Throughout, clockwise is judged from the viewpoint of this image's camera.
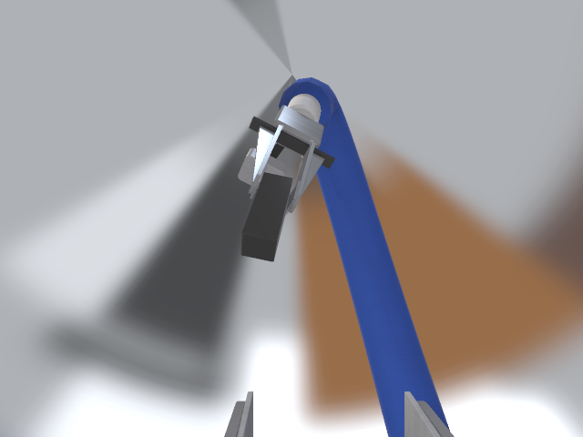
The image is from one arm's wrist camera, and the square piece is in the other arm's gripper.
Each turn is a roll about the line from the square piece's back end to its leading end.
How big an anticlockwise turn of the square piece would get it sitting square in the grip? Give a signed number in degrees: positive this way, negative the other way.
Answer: -16
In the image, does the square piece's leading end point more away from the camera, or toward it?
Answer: toward
